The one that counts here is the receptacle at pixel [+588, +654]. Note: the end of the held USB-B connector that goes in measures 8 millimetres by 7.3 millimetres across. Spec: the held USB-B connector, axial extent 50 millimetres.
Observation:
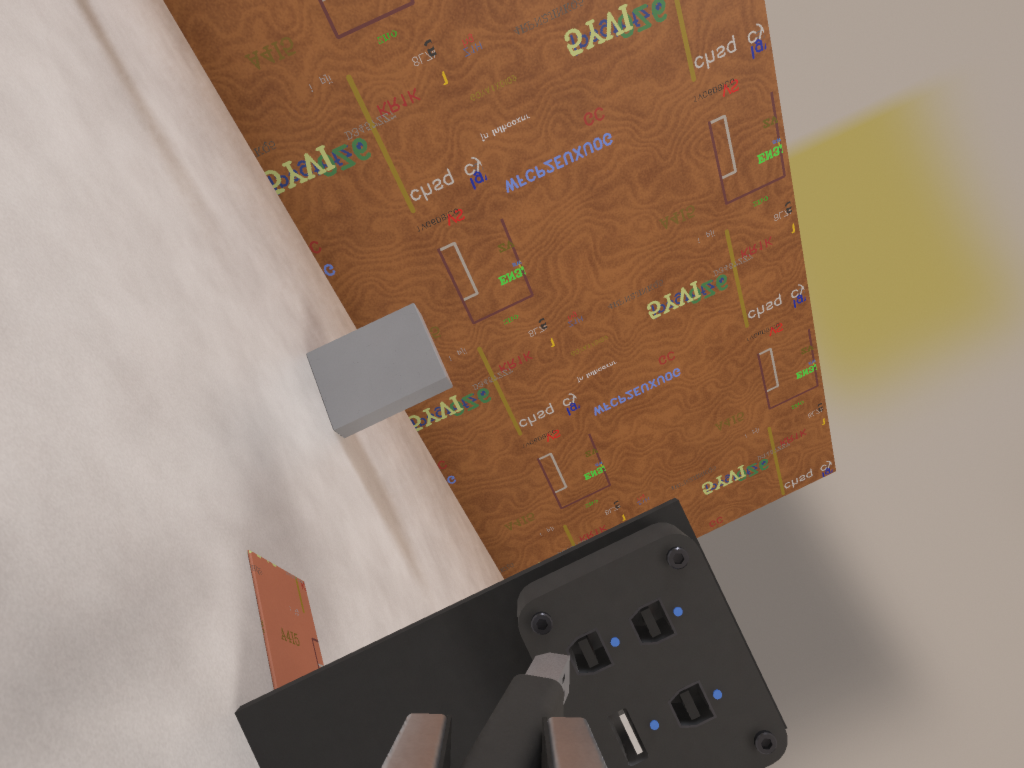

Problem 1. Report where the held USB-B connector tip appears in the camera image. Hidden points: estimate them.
x=552, y=670
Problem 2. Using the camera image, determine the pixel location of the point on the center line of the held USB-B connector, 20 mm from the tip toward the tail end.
x=526, y=722
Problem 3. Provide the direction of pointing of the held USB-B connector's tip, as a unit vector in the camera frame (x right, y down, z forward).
[0.29, -0.10, 0.95]
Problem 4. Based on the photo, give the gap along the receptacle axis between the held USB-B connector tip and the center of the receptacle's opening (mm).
12
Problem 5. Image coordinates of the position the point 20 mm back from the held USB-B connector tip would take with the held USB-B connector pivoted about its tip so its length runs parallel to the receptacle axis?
x=559, y=712
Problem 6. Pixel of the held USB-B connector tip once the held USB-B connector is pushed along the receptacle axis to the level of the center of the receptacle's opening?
x=549, y=650
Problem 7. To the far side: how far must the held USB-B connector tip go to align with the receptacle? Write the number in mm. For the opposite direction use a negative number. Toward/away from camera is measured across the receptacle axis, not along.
+3
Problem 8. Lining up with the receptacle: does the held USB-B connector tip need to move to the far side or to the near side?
Far side
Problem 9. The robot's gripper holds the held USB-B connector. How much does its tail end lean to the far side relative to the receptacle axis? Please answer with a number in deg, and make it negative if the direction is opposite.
+3
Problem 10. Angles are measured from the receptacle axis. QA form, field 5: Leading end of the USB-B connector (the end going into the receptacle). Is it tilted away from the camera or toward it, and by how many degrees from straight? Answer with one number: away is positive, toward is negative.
-3°
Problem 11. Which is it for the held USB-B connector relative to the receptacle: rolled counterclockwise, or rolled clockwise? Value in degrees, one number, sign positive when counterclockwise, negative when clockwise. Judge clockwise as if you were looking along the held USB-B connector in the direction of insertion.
-27
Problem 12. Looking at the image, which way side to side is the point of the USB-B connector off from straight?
Right
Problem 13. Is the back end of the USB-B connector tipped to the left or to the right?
left
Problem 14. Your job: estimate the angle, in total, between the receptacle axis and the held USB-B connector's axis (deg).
19
